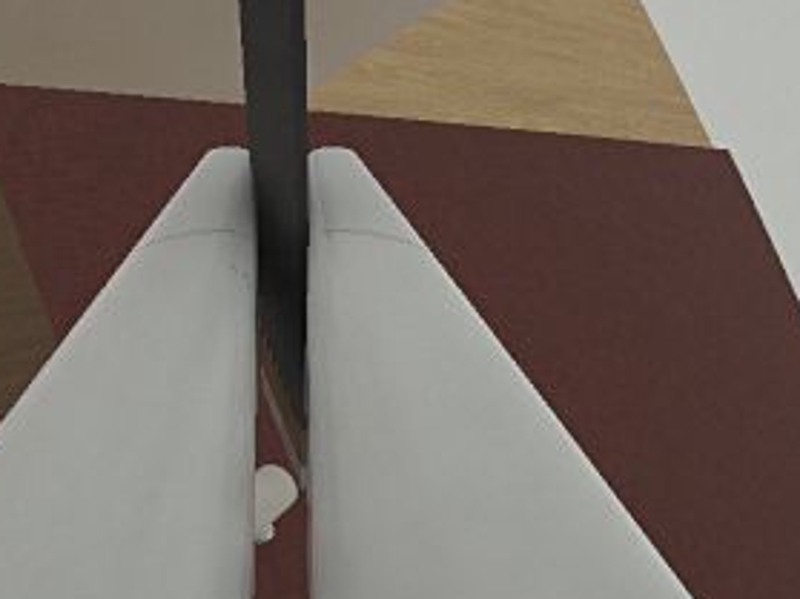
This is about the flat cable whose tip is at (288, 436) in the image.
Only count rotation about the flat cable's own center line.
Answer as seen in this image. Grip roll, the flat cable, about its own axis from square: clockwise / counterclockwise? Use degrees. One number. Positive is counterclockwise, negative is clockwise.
19
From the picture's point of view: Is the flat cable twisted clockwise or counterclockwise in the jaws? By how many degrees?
counterclockwise, 19 deg
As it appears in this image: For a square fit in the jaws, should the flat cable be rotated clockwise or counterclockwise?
clockwise
